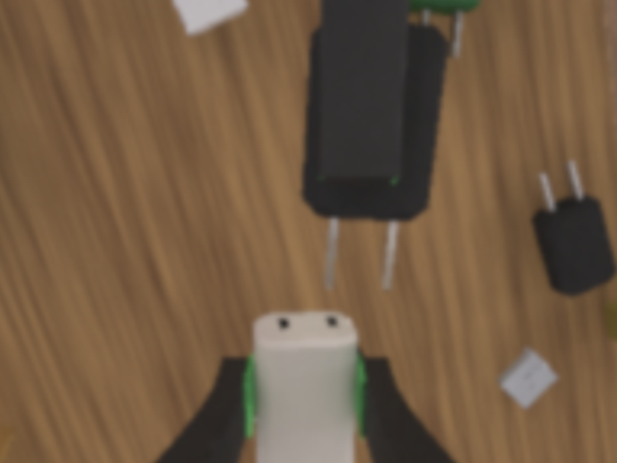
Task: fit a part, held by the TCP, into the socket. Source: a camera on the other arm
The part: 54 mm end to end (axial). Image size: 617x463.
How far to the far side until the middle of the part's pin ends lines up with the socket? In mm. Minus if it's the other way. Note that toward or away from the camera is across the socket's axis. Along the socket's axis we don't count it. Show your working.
Tip at (355, 285), socket at (308, 322)
Gap along the axis ≈ 17.1 mm
Pushed straight in, it lands at (353, 354)
Its miss has a component of 31.6 px to the near side
Scale that way ≈ 1.63 px/mm
Offset = 31.6 / 1.63 = 19.4 mm
=> +19.4
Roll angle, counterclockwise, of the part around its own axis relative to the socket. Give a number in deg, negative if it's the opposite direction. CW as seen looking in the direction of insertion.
-3
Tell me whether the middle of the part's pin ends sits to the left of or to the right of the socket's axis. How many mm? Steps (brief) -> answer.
Tip at (355, 285), socket at (308, 322)
Gap along the axis ≈ 17.1 mm
Pushed straight in, it lands at (353, 354)
Its miss has a component of 46.1 px right
Scale that way ≈ 4.04 px/mm
Offset = 46.1 / 4.04 = 11.4 mm
=> Right, 11.4 mm
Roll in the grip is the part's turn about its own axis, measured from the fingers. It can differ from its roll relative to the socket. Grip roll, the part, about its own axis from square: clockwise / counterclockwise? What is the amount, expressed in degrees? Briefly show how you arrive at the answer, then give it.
Across its tip, its midline runs from (324, 284) to (387, 286)
Square in the fingers, that would run from (324, 283) to (387, 288)
So it's rolled about 7° counterclockwise
=> Counterclockwise, 7°
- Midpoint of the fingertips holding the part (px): (357, 171)
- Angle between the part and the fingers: 3°
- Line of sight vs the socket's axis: 68°
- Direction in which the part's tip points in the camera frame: [-0.06, 0.94, 0.34]
